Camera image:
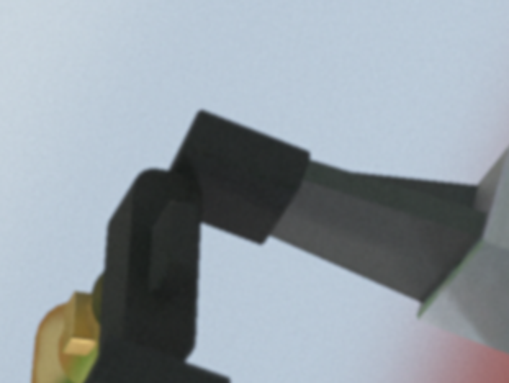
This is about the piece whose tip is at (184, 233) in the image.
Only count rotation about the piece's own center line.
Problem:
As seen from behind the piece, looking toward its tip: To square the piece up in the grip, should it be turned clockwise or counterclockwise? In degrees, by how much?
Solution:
16.0° counterclockwise
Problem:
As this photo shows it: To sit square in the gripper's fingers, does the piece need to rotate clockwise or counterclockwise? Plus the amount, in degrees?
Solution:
16.0° clockwise
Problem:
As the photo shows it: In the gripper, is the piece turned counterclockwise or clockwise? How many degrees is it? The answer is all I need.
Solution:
16.0° counterclockwise
